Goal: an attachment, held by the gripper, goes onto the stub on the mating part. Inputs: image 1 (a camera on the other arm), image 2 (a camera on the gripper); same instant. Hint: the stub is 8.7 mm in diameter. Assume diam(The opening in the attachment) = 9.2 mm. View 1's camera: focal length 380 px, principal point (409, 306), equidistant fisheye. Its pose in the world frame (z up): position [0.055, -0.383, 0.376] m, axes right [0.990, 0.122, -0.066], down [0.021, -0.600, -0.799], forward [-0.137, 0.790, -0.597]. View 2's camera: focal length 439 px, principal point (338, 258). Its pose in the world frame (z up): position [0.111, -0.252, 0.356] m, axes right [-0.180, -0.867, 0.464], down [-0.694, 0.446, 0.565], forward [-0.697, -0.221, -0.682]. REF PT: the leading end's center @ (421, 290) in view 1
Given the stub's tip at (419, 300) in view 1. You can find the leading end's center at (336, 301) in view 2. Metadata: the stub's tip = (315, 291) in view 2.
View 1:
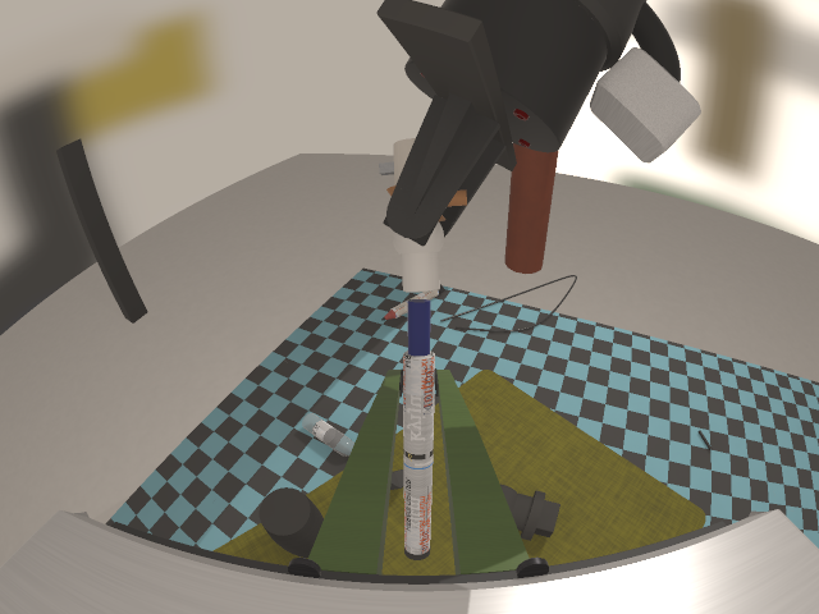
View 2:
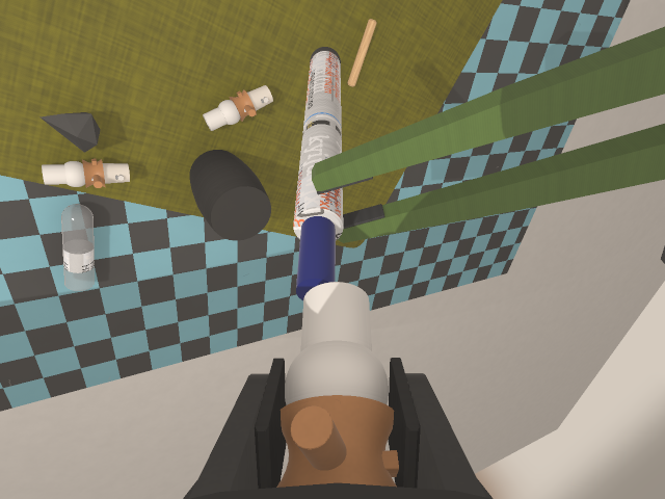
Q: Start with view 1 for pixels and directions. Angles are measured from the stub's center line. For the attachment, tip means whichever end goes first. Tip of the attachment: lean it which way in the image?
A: Left
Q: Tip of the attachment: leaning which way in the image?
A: Right
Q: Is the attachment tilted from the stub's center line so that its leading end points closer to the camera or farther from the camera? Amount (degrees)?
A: 1 deg closer
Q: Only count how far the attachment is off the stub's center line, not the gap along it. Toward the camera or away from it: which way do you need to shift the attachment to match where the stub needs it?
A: Away
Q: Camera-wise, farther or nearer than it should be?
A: Nearer
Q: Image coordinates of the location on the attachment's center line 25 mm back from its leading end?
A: (417, 222)
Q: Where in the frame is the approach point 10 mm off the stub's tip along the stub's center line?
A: (419, 274)
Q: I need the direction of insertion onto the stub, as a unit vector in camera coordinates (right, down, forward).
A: [0.00, 0.99, 0.16]
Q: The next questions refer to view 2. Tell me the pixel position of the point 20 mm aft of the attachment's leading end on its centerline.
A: (336, 391)
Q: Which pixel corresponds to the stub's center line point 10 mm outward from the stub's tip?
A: (314, 328)
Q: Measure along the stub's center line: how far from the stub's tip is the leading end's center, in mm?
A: 4.7 mm
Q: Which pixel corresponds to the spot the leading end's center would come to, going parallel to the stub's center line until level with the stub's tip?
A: (336, 284)
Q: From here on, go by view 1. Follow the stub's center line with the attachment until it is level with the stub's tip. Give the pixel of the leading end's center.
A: (421, 302)
